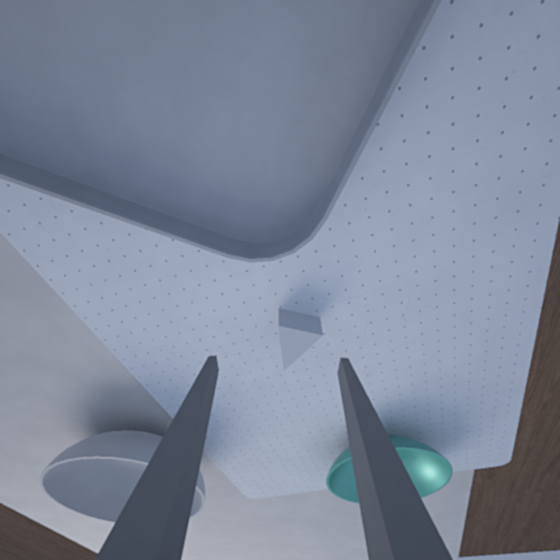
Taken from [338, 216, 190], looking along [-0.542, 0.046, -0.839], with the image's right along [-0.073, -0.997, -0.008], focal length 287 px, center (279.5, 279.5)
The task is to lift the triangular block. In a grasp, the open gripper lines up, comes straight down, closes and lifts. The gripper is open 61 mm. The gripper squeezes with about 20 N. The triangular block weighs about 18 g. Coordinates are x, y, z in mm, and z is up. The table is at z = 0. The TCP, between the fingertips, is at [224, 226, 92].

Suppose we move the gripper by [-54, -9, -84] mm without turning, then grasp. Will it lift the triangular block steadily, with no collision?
Yes

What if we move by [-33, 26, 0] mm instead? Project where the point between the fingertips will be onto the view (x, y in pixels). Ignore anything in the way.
[237, 405]

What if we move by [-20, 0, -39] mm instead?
[281, 336]

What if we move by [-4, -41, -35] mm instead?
[346, 319]
